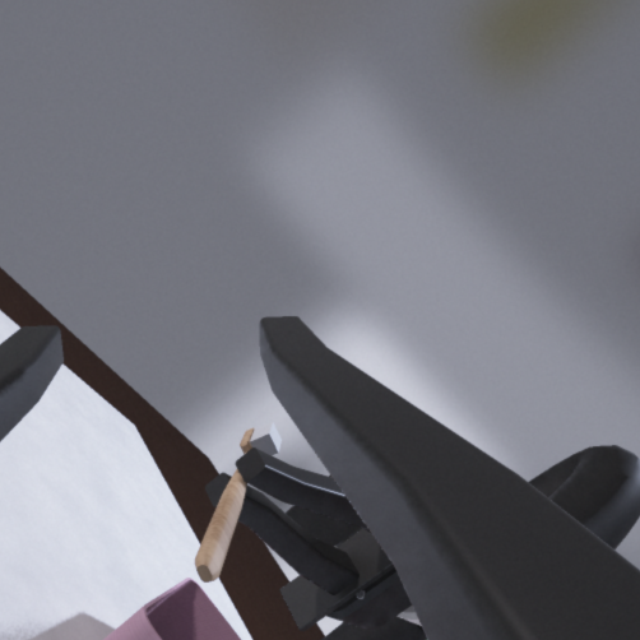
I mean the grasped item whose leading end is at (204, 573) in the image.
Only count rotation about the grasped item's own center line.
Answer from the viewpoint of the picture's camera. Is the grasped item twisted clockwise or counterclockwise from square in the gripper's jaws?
Clockwise
